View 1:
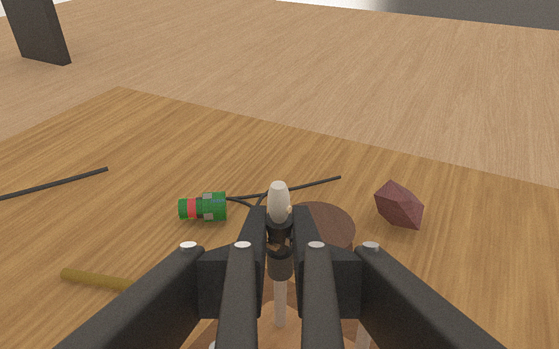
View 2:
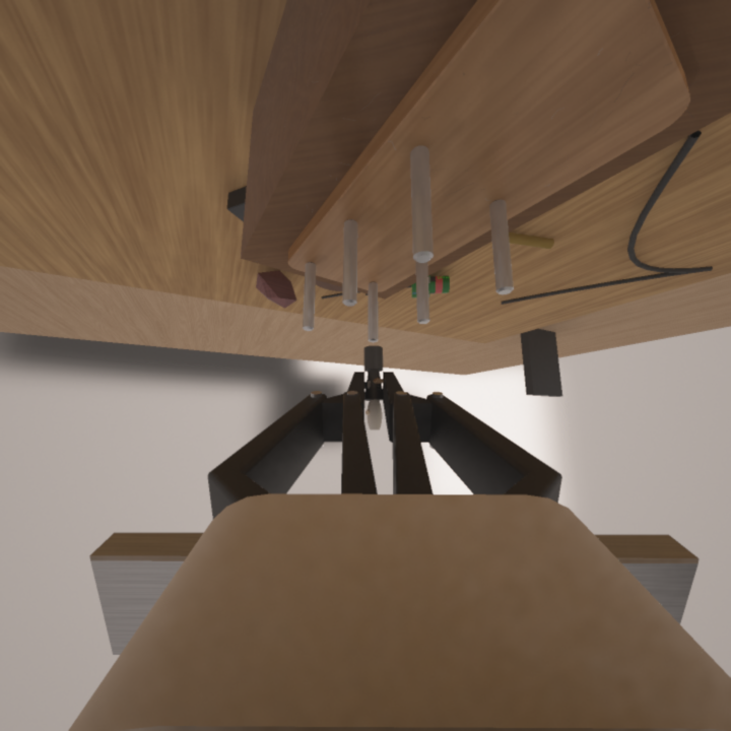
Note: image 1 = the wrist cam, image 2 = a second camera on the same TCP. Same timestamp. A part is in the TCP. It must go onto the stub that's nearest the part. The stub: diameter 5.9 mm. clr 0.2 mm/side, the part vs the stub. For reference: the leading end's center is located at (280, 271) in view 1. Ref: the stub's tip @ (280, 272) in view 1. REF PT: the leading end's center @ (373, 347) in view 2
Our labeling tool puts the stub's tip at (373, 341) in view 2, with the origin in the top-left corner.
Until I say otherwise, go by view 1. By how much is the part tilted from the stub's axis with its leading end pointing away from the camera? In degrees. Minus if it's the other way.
1
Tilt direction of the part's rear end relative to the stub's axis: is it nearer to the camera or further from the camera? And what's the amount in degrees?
Nearer, 1 degree
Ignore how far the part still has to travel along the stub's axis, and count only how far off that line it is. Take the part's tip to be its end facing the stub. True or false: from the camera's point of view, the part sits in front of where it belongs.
True
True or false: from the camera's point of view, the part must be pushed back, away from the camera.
True
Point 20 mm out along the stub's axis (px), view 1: (280, 239)
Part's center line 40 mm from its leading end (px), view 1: (278, 199)
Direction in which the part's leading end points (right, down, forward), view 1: [0.02, 0.81, 0.59]
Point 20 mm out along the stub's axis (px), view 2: (373, 374)
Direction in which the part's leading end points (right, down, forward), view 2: [-0.01, -0.98, 0.20]
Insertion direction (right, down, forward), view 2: [0.00, -0.98, 0.18]
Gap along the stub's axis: 4.9 mm
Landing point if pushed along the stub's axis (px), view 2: (373, 339)
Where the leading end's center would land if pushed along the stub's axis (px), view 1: (280, 279)
